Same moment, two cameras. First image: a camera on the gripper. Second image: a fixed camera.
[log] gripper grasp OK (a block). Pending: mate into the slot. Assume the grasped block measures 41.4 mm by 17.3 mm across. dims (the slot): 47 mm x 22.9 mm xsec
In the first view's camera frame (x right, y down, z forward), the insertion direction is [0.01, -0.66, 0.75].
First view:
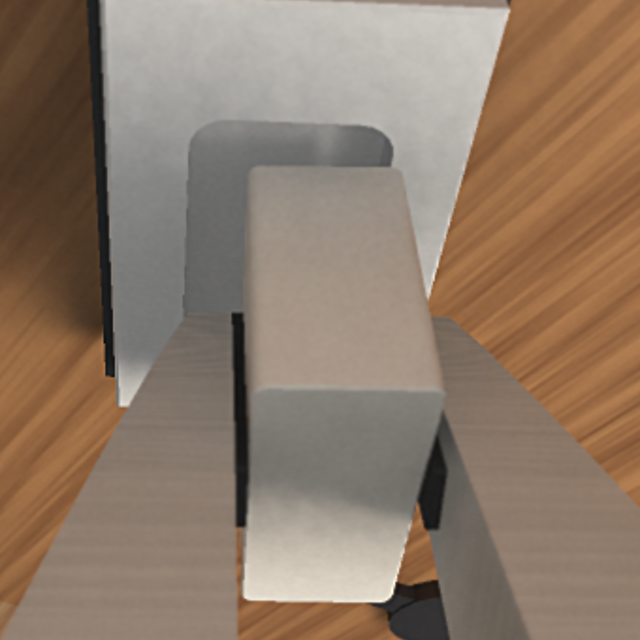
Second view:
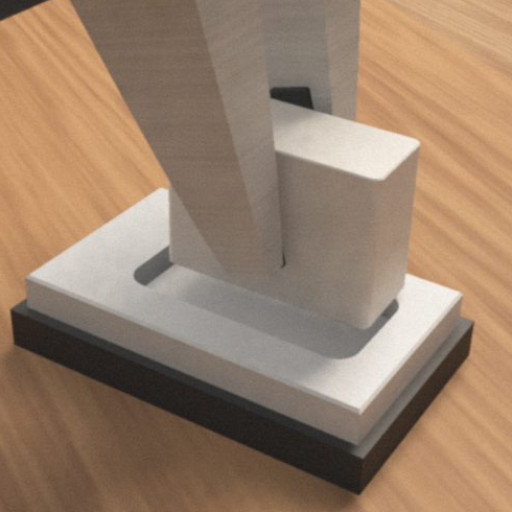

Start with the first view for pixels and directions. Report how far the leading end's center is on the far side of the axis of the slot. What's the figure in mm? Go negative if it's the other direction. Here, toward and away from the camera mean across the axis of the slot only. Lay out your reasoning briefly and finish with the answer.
The first view: leading end at (312, 289), slot at (276, 268)
The second view: leading end at (286, 273), slot at (265, 289)
Let g be the gap along the axis, d the offset away from the first view's camera, and s the offset to the right in the first view
s ≈ 4.3 mm
In the first view it looks 2.7 mm out along the axis: 0.74 g + 0.68 d - 0.02 s = 2.7
In the second view it looks 3.1 mm out along the axis: 0.83 g - 0.22 d + 0.52 s = 3.1
Solving: g = 1.7 mm, d = 2.3 mm
Answer: 2.3
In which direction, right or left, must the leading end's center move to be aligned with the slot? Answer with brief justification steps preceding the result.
Leading end at (312, 289), slot at (276, 268)
Gap along the axis ≈ 1.7 mm
Pushed straight in, it lands at (311, 279)
Its miss has a component of 34.0 px right
Scale that way ≈ 8.0 px/mm
Offset = 34.0 / 8.0 = 4.2 mm
Answer: left
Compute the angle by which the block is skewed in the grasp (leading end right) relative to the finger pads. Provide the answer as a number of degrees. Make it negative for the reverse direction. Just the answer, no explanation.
0
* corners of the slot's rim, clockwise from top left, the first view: (189, 118), (399, 126), (344, 385), (181, 379)
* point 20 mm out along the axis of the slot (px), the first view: (283, 403)
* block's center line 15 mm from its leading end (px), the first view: (320, 389)
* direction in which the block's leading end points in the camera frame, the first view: [0.01, -0.66, 0.75]
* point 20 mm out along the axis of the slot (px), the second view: (268, 194)
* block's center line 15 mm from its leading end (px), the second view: (289, 203)
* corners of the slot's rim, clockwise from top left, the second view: (123, 277), (196, 224), (407, 300), (347, 365)
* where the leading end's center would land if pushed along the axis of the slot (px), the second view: (286, 280)
